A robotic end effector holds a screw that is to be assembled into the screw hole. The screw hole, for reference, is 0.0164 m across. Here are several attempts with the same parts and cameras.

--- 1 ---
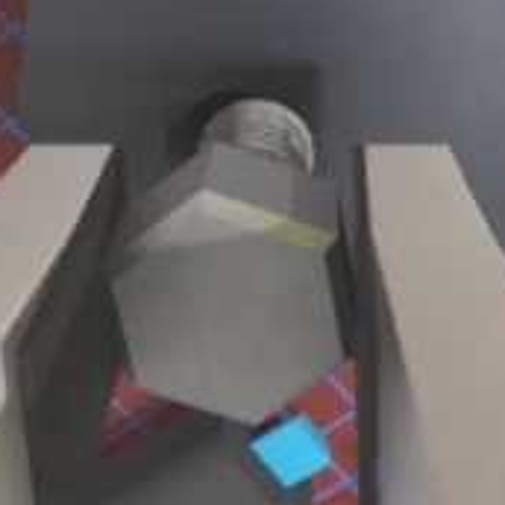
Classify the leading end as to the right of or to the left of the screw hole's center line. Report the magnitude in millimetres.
Right, 2.9 mm

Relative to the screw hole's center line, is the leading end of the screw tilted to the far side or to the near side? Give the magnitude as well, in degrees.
0.0°
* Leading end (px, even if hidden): (257, 149)
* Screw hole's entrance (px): (236, 146)
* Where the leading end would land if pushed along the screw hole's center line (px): (257, 144)
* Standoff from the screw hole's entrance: 2.0 mm

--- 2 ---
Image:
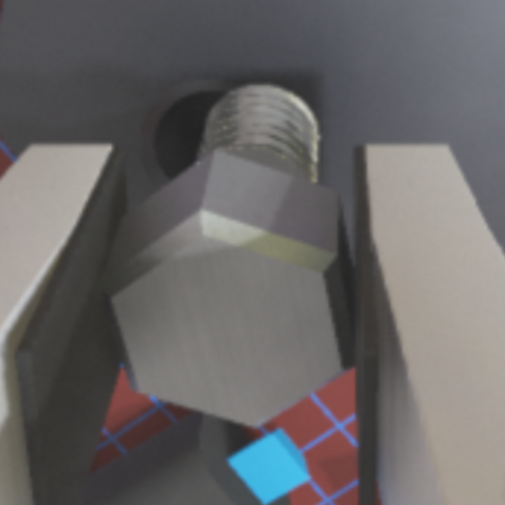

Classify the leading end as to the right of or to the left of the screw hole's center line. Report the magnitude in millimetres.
Right, 6.4 mm

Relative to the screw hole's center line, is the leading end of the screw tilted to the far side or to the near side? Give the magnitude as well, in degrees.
Near side, 8.6°
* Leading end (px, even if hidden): (262, 132)
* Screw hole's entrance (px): (211, 147)
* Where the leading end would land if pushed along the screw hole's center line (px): (263, 127)
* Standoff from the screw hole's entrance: 2.0 mm

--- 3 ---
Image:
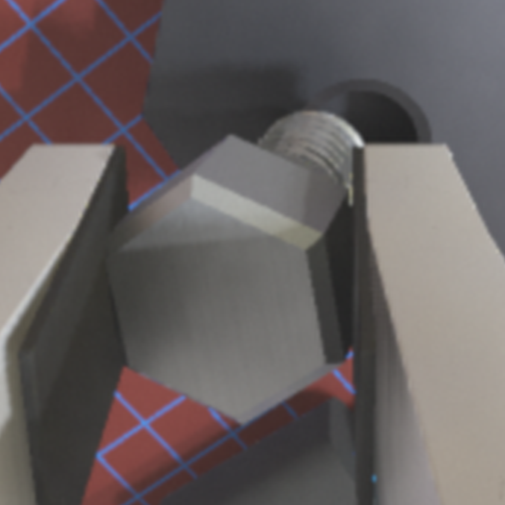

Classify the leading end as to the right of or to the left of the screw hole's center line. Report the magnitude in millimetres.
Left, 6.6 mm

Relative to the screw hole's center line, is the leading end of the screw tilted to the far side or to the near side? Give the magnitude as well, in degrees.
Far side, 0.7°
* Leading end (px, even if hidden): (315, 162)
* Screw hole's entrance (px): (361, 145)
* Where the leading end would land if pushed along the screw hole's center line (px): (316, 147)
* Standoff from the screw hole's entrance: 5.6 mm

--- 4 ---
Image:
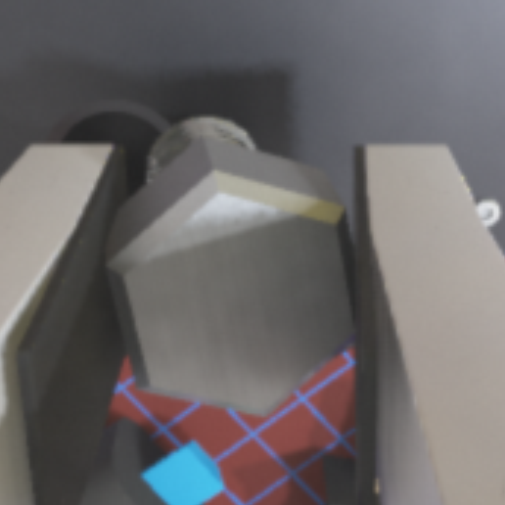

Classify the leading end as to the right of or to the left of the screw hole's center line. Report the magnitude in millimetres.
Right, 12.1 mm

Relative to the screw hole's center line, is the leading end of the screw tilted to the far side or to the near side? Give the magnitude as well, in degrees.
Far side, 4.7°
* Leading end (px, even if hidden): (202, 168)
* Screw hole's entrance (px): (114, 167)
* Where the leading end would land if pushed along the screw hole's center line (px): (202, 161)
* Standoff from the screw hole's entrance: 2.7 mm

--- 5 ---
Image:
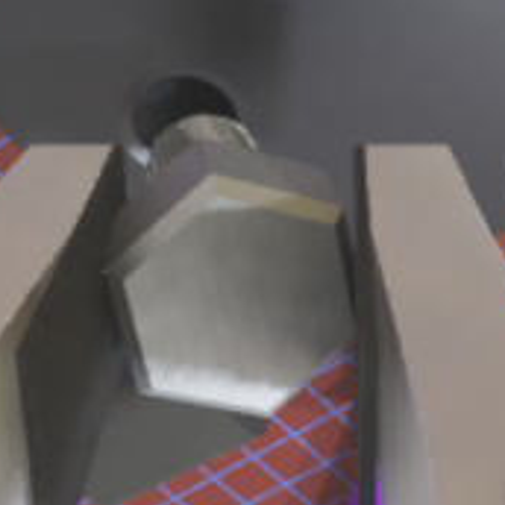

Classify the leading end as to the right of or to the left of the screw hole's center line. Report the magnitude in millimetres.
Right, 3.7 mm

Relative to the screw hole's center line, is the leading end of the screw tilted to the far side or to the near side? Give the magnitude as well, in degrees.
Far side, 17.6°
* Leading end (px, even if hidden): (202, 166)
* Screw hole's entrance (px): (184, 124)
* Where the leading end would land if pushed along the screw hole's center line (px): (212, 112)
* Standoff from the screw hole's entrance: 14.2 mm

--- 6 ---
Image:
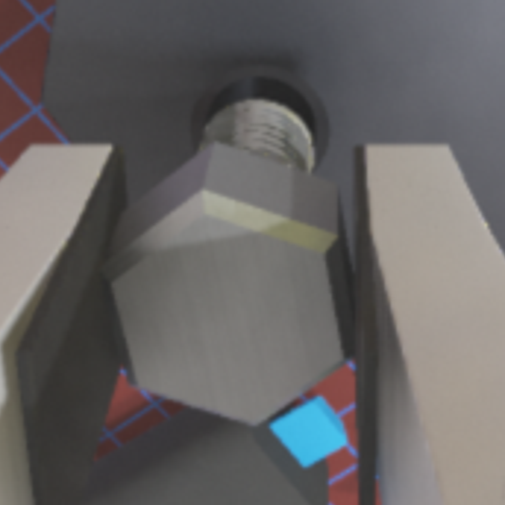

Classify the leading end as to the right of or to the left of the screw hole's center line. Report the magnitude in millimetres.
0.0 mm

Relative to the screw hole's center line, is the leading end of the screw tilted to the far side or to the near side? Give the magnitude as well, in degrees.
0.0°
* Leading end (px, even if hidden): (257, 149)
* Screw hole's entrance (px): (260, 131)
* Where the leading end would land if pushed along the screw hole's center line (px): (260, 131)
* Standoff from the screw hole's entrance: 6.6 mm
